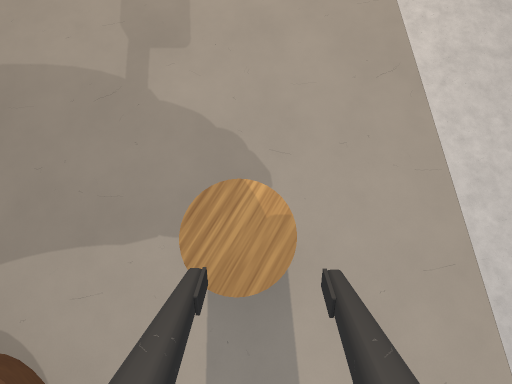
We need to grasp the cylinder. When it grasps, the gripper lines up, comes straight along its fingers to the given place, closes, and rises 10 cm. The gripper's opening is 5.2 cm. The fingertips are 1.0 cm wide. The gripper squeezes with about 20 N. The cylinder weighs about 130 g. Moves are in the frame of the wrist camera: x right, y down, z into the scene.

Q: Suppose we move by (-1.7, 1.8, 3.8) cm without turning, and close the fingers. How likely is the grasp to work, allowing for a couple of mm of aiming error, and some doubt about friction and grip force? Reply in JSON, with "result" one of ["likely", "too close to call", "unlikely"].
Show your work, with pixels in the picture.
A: Open fingertips: (190, 286) and (277, 287)
Their height above the table: 4.1 cm
Way in: clear.
The fingers overlap it by 1.0 cm from their tips.
They meet a corner or a slope.
That's too steep for friction to hold.
Answer: {"result": "unlikely"}

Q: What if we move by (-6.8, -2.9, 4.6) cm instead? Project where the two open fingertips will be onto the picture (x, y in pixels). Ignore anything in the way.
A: (113, 206) and (195, 206)

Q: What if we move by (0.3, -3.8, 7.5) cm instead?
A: (230, 193) and (301, 193)

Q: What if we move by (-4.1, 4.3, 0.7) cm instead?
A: (125, 360) and (232, 362)

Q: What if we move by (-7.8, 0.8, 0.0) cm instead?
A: (37, 292) and (149, 294)

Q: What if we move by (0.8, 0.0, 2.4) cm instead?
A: (229, 262) and (325, 263)

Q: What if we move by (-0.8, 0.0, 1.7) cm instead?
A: (197, 265) and (297, 266)

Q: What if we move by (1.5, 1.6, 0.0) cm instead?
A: (240, 309) and (355, 311)

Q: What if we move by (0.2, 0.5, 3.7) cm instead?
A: (221, 265) and (308, 266)
